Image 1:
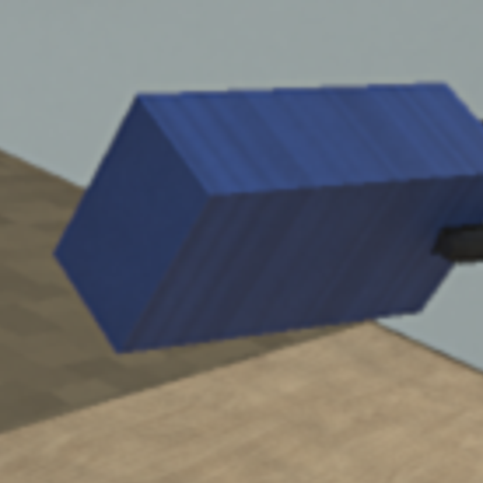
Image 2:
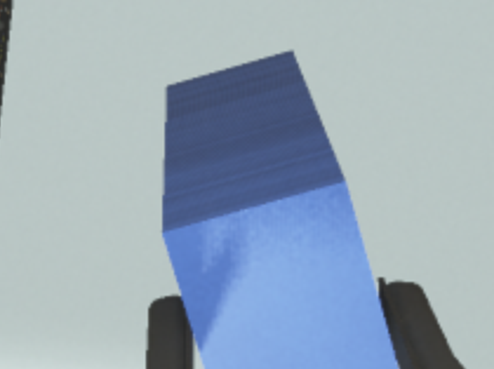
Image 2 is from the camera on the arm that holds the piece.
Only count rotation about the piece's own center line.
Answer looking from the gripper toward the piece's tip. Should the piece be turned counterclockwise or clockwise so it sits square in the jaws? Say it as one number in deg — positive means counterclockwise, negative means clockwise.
-13
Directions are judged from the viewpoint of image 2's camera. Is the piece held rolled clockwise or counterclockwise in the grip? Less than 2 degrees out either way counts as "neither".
Counterclockwise
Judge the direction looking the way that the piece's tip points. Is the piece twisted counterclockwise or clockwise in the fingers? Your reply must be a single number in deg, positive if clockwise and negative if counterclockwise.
-13
